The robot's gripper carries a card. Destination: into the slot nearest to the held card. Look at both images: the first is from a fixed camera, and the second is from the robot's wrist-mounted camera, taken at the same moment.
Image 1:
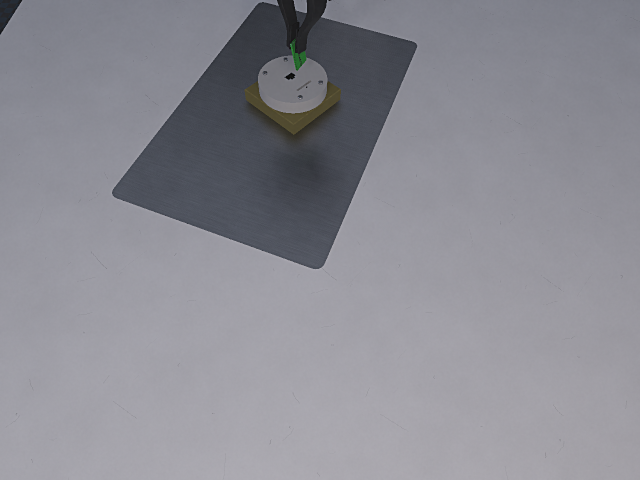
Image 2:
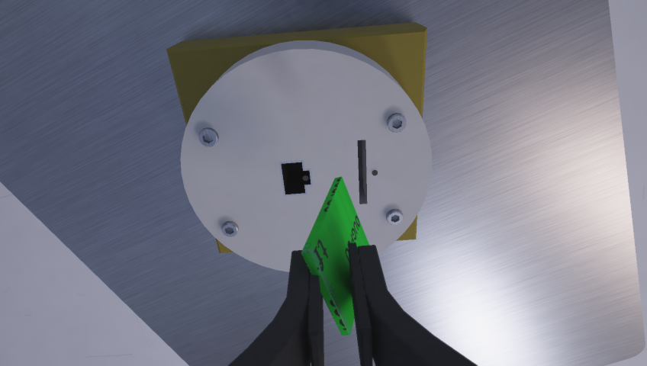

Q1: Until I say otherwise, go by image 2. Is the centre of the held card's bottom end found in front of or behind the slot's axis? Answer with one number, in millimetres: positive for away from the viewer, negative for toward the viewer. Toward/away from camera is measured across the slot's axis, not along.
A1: -1.8
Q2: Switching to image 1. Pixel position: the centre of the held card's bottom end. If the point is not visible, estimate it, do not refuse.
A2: [301, 65]
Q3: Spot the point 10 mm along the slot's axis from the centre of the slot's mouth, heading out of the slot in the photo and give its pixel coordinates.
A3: [304, 78]
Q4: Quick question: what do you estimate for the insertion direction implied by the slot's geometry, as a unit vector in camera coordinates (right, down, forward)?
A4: [-0.03, 0.50, 0.86]
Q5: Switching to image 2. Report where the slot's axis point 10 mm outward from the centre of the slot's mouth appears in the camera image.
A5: [366, 187]
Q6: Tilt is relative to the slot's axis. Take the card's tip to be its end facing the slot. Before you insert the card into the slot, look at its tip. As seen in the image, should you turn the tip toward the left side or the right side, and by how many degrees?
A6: The left side, 15 degrees
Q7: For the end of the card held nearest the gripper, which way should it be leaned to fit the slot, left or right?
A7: right
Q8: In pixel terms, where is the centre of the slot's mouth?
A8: [362, 173]
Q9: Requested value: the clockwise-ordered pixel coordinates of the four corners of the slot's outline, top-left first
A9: [357, 140], [365, 139], [367, 203], [359, 204]
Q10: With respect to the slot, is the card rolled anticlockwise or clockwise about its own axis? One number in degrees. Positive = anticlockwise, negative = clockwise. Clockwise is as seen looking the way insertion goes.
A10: 17
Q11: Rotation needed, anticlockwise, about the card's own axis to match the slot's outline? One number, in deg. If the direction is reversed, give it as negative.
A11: -17
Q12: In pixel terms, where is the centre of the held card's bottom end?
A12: [353, 213]
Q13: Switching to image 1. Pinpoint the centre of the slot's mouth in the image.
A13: [304, 85]
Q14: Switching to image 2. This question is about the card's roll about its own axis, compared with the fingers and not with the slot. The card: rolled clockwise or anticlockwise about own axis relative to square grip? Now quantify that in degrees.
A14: Anticlockwise, 17°
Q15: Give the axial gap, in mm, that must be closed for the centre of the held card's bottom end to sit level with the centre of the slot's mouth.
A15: 25.6 mm
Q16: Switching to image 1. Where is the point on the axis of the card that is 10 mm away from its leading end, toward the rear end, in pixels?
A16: [299, 57]
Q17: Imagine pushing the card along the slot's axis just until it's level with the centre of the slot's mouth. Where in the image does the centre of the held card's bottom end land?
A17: [301, 83]
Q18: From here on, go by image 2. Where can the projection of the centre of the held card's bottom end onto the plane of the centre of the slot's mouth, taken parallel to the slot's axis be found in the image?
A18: [346, 171]
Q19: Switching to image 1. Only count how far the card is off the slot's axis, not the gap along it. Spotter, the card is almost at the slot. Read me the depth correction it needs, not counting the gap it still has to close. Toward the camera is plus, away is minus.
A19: +4.5 mm
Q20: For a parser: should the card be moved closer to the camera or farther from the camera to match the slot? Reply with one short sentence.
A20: It should be moved closer to the camera.
